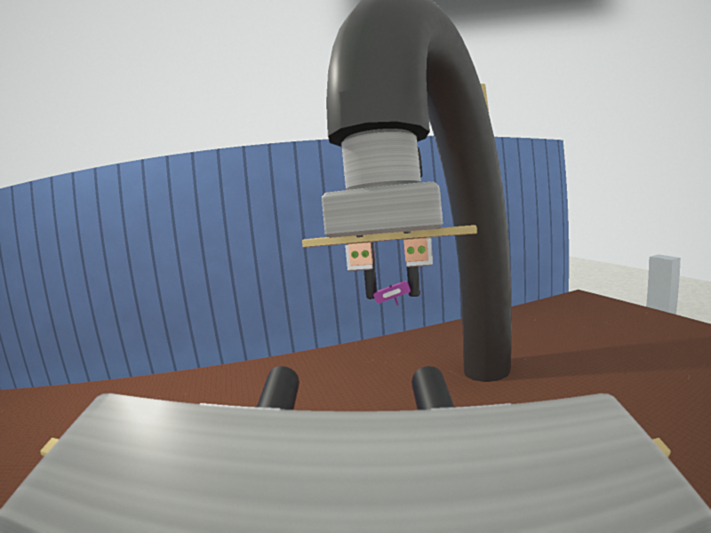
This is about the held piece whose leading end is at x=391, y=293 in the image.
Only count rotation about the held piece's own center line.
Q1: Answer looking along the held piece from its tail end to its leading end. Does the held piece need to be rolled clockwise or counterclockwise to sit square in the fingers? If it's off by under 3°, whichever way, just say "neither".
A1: counterclockwise
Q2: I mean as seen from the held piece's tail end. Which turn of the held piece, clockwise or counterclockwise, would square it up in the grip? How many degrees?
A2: 16° counterclockwise
